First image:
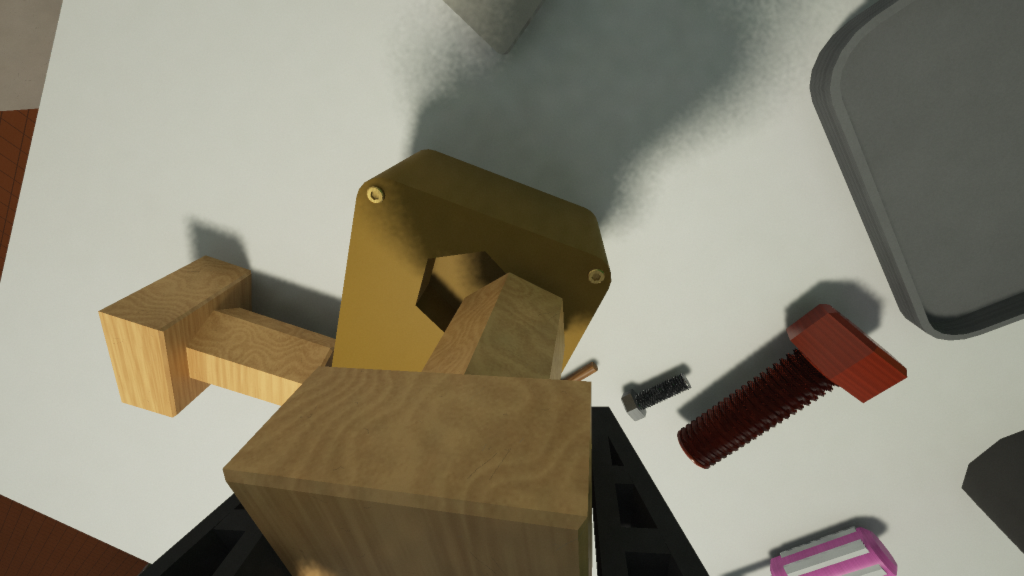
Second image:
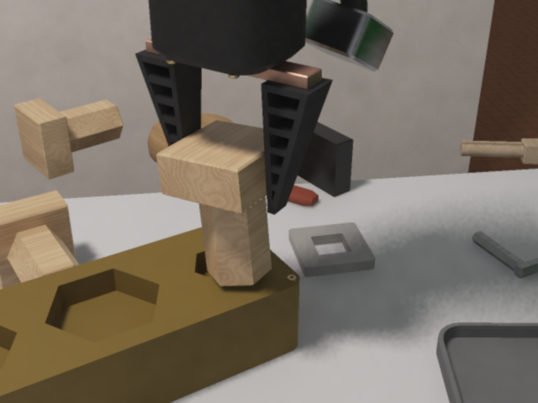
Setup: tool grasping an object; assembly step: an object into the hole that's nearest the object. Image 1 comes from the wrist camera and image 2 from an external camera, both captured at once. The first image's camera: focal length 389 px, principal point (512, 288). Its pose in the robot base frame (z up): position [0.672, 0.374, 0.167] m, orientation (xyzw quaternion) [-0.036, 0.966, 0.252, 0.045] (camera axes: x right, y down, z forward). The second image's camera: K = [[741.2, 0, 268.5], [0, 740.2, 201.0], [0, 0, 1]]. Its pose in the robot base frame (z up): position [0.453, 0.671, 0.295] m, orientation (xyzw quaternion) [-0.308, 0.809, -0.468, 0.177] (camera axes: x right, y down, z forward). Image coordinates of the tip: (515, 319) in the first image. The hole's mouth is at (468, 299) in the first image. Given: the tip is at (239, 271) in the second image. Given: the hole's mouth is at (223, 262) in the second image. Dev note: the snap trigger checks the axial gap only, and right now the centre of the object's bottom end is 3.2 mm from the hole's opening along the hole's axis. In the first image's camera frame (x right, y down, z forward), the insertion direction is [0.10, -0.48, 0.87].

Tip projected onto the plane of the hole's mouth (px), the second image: (239, 276)
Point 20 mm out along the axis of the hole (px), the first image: (453, 337)

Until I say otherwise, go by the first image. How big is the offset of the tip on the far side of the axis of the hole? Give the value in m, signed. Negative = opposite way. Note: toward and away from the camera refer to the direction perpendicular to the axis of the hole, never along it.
0.000

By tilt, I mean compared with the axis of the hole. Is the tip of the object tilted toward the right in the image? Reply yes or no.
yes

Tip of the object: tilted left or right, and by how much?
Right by 5°

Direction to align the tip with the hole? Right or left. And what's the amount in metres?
Left, 0.016 m
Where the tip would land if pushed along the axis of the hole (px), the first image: (516, 314)
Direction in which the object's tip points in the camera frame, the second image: [0.07, 0.89, 0.45]

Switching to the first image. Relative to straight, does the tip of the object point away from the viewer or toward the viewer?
toward

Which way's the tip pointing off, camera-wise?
Toward the camera.
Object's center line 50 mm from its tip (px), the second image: (230, 186)
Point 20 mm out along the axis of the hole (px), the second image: (222, 231)
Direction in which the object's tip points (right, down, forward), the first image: [0.19, -0.48, 0.85]

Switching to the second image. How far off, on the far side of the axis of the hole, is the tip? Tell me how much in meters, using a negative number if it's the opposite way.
-0.014

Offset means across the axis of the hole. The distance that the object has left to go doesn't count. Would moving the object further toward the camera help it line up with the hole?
No
